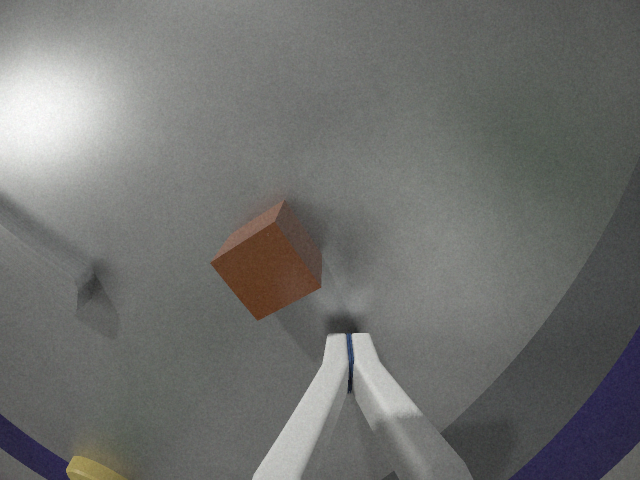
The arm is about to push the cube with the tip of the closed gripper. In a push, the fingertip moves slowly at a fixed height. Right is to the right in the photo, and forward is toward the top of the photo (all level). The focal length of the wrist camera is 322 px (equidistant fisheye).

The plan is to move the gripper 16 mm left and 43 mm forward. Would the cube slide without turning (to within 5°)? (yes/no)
no

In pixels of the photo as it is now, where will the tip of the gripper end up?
(307, 258)

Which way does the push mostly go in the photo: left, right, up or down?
up

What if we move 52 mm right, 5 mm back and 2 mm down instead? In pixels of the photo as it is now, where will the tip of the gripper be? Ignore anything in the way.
(458, 349)
